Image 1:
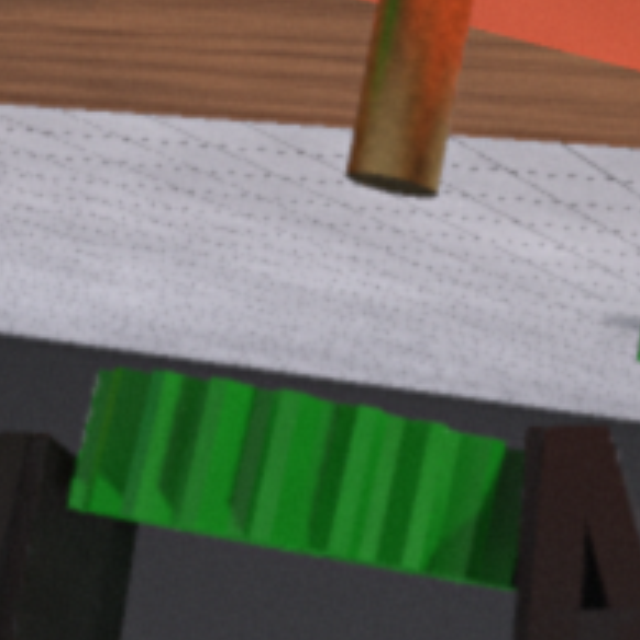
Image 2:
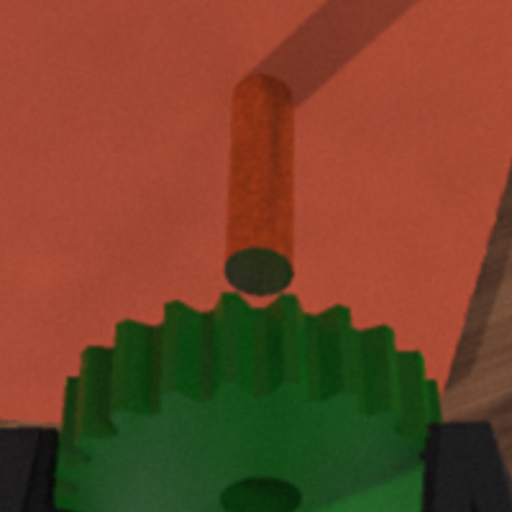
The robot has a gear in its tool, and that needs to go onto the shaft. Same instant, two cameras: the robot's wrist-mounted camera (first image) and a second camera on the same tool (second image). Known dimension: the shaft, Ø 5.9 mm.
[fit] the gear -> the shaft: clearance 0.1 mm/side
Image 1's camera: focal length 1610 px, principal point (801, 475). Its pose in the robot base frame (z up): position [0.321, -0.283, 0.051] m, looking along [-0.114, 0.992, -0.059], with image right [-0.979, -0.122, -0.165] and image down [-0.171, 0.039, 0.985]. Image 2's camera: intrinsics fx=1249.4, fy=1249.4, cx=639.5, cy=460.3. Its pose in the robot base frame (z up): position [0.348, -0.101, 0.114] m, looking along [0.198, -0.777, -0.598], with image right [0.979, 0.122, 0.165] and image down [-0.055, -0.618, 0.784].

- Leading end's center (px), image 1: (341, 425)
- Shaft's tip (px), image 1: (391, 185)
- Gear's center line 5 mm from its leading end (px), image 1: (324, 503)
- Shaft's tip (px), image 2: (259, 272)
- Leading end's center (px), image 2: (259, 413)
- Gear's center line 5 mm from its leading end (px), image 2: (260, 465)
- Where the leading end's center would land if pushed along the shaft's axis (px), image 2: (262, 276)
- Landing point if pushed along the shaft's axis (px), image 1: (386, 182)
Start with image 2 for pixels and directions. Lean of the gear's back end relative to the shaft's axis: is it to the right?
Yes
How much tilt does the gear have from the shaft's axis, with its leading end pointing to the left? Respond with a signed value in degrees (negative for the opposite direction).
+1.7
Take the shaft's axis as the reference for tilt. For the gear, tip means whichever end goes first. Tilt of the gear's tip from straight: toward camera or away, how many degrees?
Toward, 3.0°
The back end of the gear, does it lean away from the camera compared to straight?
Yes
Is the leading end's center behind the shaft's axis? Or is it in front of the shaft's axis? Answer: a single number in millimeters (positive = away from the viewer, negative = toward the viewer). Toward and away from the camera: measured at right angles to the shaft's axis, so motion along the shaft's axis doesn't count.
0
